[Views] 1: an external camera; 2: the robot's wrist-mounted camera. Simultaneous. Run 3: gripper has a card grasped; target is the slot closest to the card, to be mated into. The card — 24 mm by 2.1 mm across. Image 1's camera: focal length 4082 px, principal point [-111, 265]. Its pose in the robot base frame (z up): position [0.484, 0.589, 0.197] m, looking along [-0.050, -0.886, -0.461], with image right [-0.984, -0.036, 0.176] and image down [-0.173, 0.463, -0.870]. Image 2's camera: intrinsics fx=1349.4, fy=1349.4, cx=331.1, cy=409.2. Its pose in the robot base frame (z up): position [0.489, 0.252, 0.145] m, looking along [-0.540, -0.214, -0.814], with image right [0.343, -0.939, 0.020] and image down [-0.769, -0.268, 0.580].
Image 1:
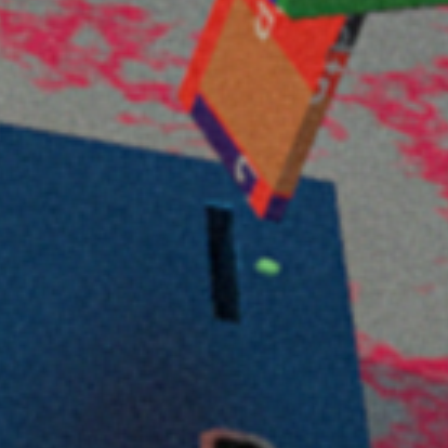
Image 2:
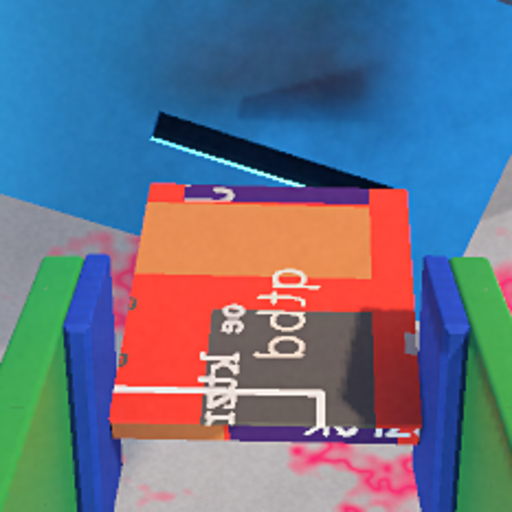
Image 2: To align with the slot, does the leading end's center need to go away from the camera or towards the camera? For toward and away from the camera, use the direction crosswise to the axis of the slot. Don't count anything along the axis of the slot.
away
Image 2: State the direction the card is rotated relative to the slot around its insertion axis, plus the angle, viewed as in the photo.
counterclockwise, 19°
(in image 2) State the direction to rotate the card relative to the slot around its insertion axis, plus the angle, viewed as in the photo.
clockwise, 19°
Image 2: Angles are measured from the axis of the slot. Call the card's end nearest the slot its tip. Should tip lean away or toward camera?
away
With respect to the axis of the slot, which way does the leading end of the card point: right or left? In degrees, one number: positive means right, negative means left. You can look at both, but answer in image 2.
1
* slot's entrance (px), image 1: [223, 261]
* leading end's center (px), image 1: [226, 159]
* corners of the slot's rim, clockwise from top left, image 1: [205, 201], [232, 206], [242, 323], [213, 318]
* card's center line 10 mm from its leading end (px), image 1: [263, 69]
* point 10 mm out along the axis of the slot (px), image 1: [245, 170]
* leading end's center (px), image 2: [278, 194]
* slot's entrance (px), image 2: [273, 163]
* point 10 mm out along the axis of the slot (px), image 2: [272, 208]
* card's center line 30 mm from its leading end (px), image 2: [266, 415]
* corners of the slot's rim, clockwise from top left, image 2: [160, 112], [392, 188], [382, 212], [152, 138]
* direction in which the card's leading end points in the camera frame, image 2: [0.00, -0.69, 0.72]
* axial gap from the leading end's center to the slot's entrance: 10.9 mm
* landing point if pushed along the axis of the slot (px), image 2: [280, 145]
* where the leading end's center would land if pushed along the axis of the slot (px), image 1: [202, 257]
